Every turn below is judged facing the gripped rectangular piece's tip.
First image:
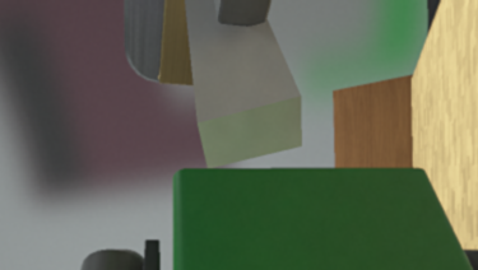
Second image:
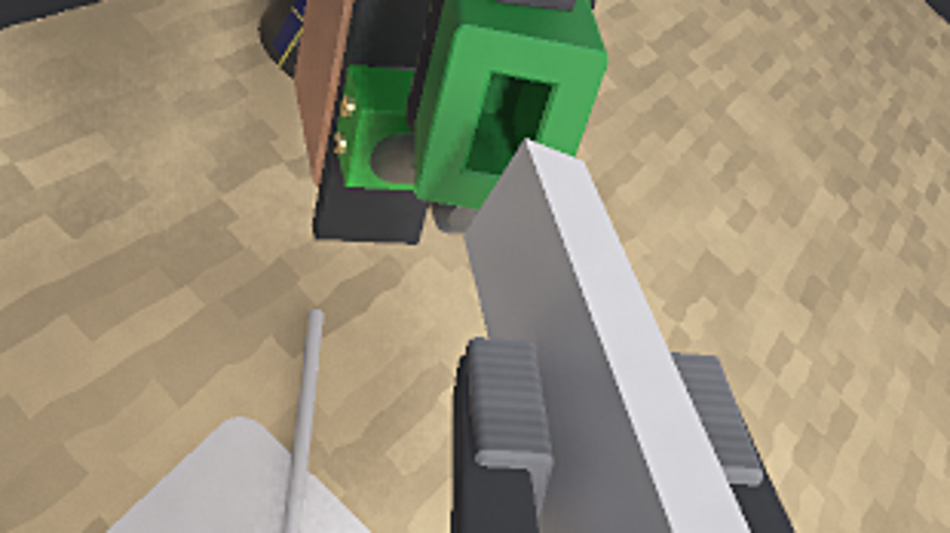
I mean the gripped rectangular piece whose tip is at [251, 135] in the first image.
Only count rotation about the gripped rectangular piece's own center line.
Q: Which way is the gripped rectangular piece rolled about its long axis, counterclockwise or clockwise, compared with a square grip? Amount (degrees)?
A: counterclockwise, 21°
